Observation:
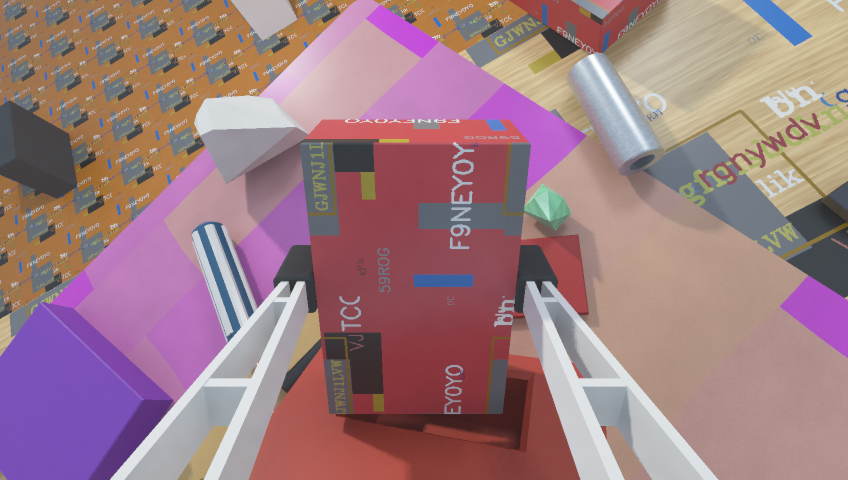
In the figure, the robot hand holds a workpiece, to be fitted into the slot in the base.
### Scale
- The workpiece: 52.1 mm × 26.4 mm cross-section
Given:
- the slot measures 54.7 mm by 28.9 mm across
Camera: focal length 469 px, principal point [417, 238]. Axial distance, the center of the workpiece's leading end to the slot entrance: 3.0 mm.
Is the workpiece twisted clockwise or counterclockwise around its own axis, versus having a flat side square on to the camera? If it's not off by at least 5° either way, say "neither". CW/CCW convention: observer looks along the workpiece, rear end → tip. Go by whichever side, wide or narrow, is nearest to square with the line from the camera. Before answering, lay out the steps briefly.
Across its tip, its midline runs from [336, 383] to [495, 383]
Square to the camera, that would run from [336, 384] to [495, 383]
So it's rolled about 0°
Final answer: neither
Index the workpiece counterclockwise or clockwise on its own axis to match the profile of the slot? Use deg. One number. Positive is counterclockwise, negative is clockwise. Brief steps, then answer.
Across its tip, its midline runs from [336, 383] to [495, 383]
Matched to the slot, that would run from [342, 368] to [495, 400]
So it's rolled about 17° counterclockwise
Final answer: -17
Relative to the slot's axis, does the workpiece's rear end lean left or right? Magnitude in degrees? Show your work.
Tip at [416, 383]
50 mm back along its center line: [415, 247]
If it were straight, that would be at [403, 247]
The difference has a component of 12.6 px right
At about 3.56 px/mm, that's 12.6 / 3.56 = 3.5 mm
Its rear end leans asin(3.5 / 50) = 4° that way, so its tip points left
Final answer: 4° right
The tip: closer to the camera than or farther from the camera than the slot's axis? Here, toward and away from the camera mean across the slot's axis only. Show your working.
Tip at [416, 383], slot at [438, 393]
Gap along the axis ≈ 3.0 mm
Pushed straight in, it lands at [416, 390]
Its miss has a component of 4.4 px farther from the camera
Scale that way ≈ 2.22 px/mm
Offset = 4.4 / 2.22 = 2.0 mm
Final answer: Farther
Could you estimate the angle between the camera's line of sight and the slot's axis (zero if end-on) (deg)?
46
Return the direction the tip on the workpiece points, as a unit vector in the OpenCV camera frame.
[0.00, 0.90, 0.43]
